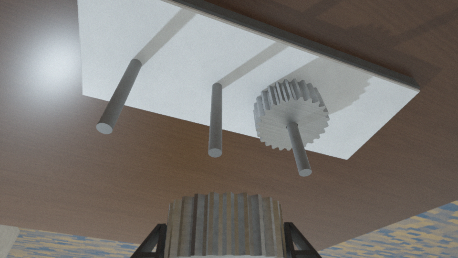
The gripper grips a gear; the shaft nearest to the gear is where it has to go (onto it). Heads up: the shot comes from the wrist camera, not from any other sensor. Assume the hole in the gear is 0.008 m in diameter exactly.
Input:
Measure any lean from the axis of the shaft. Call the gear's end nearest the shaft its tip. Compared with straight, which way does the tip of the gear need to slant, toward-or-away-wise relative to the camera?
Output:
Away from the camera

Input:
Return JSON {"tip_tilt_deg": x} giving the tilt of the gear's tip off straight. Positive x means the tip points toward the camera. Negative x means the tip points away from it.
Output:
{"tip_tilt_deg": 14.9}

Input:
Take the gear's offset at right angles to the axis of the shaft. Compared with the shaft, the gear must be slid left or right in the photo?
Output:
Left

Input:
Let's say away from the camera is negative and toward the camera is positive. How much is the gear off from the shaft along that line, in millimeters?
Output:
-4 mm

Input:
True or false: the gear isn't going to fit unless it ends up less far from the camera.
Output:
True
